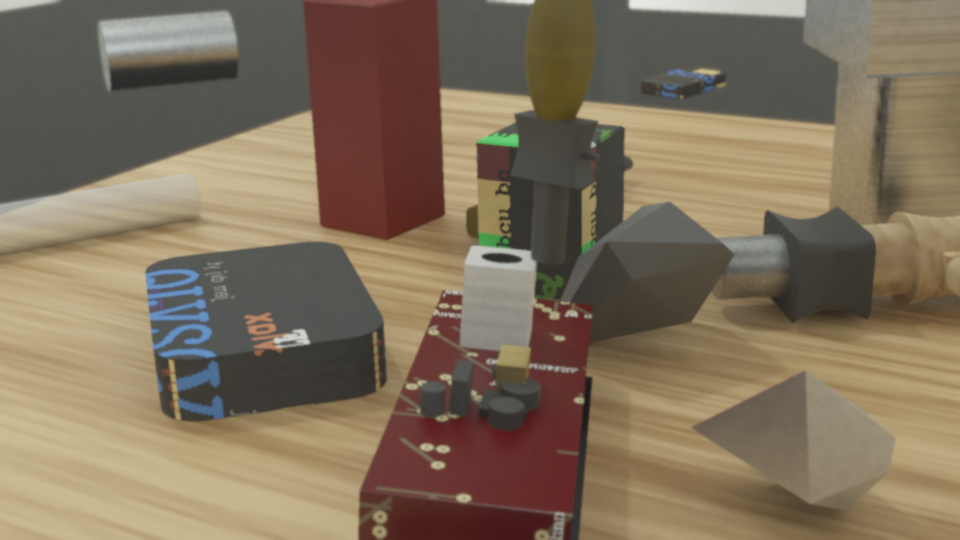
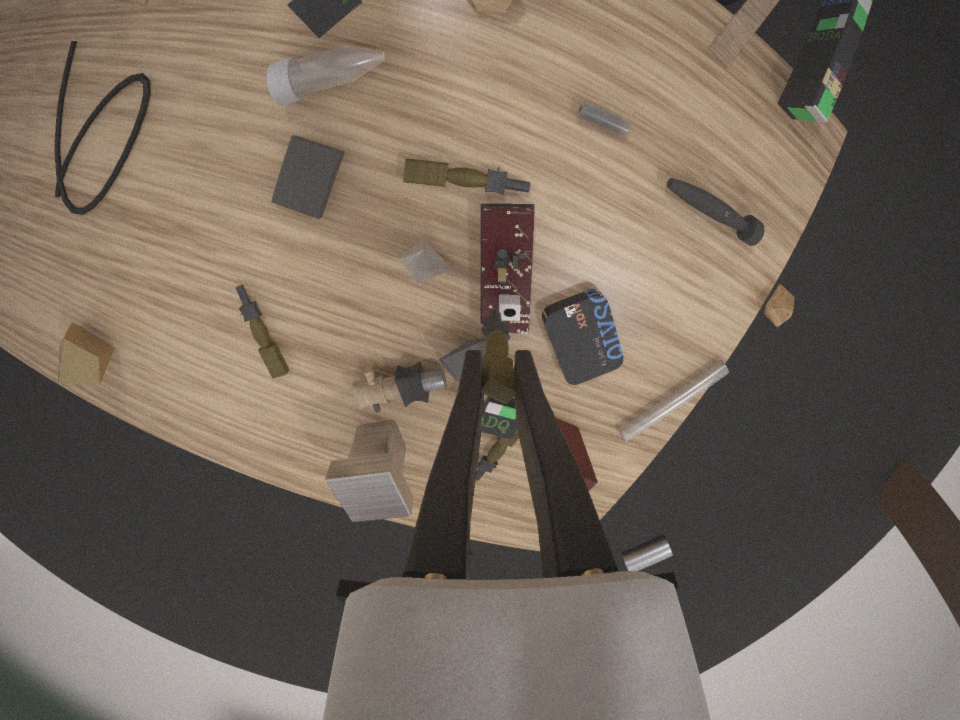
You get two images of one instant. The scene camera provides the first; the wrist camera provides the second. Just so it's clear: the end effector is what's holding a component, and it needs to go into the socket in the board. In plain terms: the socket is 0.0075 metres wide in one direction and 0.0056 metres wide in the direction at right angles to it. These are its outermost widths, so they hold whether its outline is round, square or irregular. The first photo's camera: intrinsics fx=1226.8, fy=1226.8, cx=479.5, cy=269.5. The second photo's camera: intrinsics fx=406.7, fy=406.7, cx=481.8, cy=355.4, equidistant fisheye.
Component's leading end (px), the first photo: [547, 260]
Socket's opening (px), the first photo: [501, 258]
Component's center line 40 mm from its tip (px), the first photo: [561, 31]
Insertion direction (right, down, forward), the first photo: [-0.06, 0.93, 0.35]
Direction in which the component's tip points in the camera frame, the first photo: [-0.04, 0.95, 0.30]
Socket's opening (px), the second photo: [509, 312]
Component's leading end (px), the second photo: [495, 313]
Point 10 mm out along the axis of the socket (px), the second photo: [510, 319]
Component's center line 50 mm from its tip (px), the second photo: [497, 361]
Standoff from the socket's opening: 0 mm
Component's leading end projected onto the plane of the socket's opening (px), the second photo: [495, 313]
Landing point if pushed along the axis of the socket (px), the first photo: [547, 261]
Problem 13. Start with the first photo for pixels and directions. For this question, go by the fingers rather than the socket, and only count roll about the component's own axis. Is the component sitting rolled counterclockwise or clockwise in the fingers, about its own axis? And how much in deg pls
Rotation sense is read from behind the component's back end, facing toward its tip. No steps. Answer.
Clockwise, 30 degrees
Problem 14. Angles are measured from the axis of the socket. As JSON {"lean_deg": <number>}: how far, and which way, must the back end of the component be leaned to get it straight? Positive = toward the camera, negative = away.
{"lean_deg": 3}
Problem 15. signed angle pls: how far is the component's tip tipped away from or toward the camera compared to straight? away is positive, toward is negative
-3°
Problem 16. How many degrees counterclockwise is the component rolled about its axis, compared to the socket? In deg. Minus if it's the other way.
-30
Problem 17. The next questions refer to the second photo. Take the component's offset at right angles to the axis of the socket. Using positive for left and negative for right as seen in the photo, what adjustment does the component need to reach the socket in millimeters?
-8 mm
